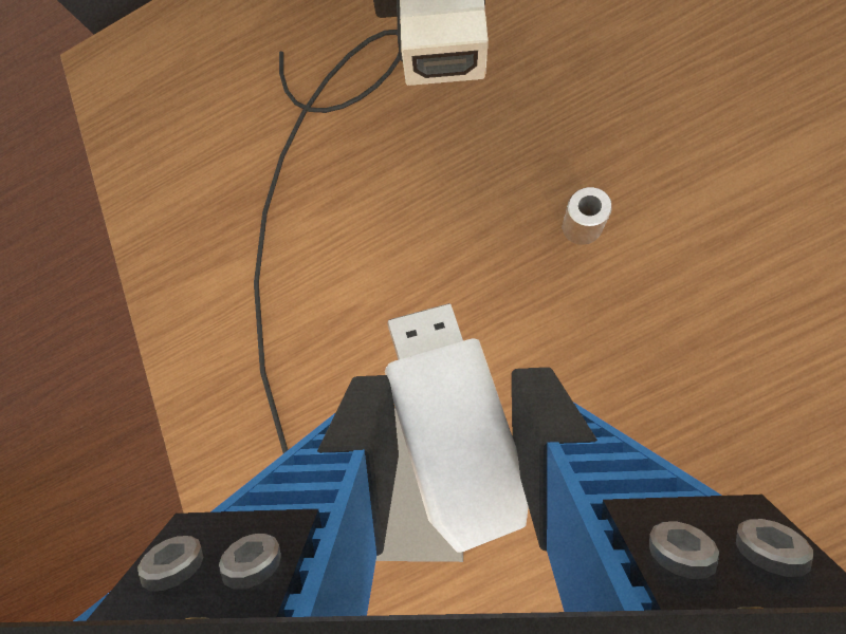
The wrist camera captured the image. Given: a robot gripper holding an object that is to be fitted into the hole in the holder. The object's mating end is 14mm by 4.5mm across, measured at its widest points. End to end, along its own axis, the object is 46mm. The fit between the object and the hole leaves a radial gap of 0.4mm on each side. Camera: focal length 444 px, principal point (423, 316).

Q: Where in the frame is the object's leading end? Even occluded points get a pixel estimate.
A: (418, 313)
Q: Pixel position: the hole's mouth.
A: (445, 65)
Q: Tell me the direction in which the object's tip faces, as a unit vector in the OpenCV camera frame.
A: [-0.30, -0.93, 0.21]
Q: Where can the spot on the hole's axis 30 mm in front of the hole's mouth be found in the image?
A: (451, 163)
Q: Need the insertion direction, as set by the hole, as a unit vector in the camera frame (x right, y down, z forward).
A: [-0.04, -0.96, 0.27]
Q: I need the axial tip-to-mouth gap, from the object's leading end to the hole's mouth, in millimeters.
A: 68.7 mm
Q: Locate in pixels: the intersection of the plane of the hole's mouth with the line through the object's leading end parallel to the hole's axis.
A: (408, 59)
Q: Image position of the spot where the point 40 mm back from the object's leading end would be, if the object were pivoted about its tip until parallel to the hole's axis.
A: (425, 514)
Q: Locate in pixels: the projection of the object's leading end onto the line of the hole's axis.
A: (461, 315)
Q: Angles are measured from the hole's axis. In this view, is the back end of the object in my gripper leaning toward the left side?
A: No
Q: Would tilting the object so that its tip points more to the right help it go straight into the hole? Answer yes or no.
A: yes
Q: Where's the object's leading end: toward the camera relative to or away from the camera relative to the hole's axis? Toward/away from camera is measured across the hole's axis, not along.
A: Toward
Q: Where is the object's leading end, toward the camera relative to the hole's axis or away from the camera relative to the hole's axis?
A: Toward
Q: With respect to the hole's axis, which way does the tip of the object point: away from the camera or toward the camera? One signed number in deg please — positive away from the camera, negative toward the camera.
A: -4
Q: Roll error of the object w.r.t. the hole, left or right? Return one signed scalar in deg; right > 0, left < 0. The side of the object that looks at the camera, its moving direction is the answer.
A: 12
